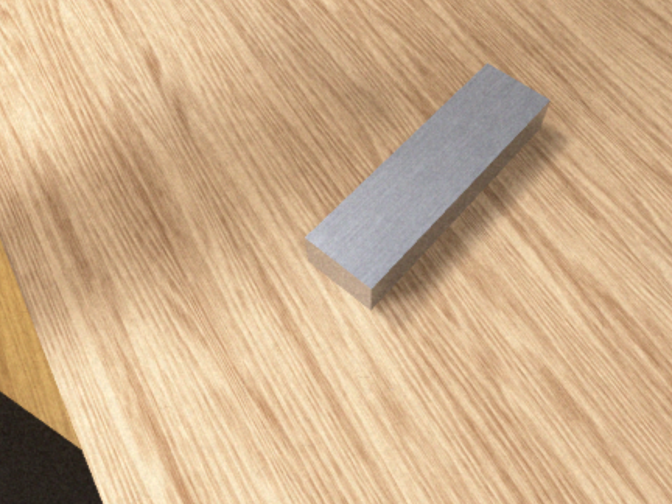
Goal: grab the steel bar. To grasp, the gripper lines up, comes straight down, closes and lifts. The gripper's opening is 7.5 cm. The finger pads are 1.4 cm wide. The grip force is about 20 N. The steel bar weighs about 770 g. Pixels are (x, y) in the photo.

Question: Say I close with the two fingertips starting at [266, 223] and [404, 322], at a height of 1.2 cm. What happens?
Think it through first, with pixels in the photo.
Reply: Way in: clear.
The fingers overlap it by 0.8 cm from their tips.
Width at the pads: 3.6 cm
Once gripped, the pads press on it head-on.
Weight: about 770 g
Center of mass: [433, 178], 6.3 cm horizontally from the middle of where it's gripped
That's more twist than the pads can resist.
Answer: It swings in the fingers, since they grip too far from its center of mass.
